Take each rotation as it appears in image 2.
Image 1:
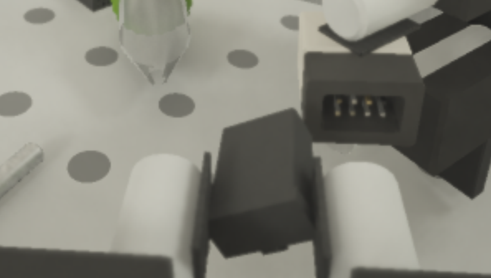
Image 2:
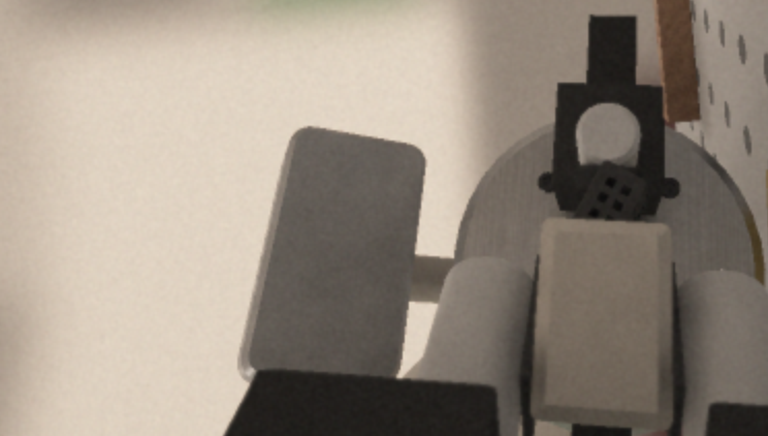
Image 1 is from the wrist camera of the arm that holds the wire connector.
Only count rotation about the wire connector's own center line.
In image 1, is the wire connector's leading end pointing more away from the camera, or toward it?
away
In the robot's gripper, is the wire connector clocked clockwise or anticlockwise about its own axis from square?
clockwise
